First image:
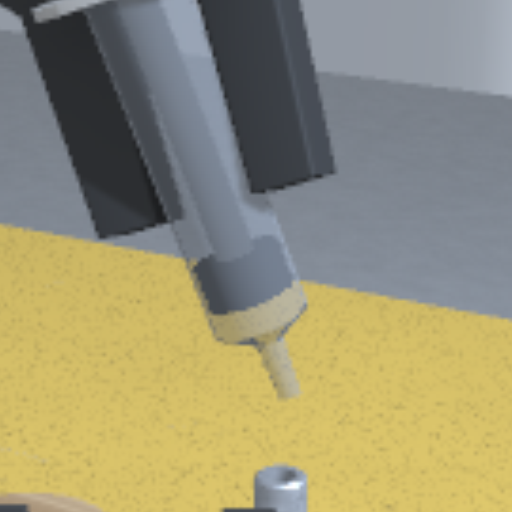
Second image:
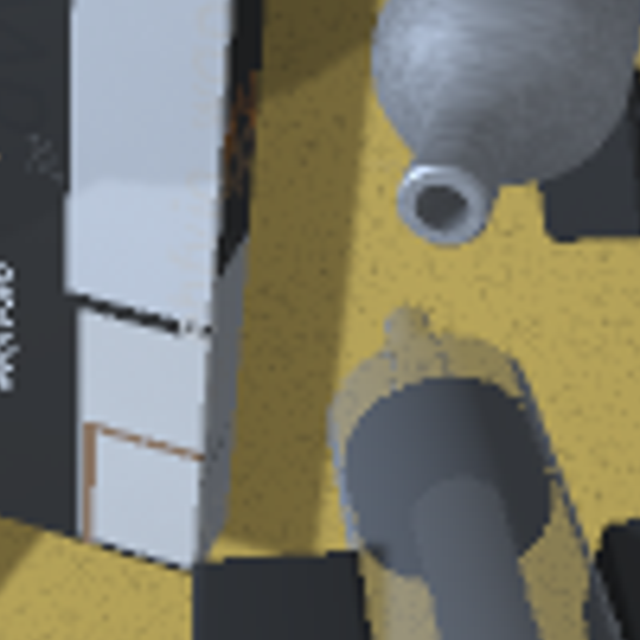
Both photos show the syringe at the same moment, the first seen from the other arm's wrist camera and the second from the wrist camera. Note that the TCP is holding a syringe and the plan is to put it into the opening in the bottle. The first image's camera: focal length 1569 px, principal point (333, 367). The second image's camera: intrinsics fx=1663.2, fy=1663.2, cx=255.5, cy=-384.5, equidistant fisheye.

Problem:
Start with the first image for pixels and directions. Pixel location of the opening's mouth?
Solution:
(281, 474)
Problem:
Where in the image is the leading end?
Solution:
(290, 394)
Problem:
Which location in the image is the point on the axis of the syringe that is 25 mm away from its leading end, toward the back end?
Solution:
(224, 226)
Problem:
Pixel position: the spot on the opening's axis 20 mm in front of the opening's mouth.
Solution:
(286, 338)
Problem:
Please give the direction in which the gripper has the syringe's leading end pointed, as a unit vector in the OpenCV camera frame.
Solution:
[0.33, 0.89, 0.31]
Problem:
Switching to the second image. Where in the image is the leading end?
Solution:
(406, 323)
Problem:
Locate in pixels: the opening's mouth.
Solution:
(441, 208)
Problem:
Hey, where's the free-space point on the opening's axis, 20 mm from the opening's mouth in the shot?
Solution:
(373, 367)
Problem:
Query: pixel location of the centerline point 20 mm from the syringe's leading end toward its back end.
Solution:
(453, 500)
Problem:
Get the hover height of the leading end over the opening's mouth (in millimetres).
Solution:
10.7
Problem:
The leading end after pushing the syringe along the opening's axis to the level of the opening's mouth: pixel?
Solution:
(440, 242)
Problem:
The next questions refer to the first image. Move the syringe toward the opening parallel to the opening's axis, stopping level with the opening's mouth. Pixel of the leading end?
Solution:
(287, 465)
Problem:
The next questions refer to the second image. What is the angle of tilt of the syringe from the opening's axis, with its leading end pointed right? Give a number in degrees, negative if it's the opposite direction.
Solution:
-20
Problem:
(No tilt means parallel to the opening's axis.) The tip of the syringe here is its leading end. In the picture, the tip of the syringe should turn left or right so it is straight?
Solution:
right
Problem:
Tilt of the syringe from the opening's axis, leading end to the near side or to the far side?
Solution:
Far side
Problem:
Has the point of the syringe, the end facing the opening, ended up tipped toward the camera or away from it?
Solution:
Away from it
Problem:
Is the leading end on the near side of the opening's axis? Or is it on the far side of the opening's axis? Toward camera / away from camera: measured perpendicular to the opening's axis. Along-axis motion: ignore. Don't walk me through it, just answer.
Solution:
Far side
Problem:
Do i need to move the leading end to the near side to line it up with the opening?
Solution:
Yes
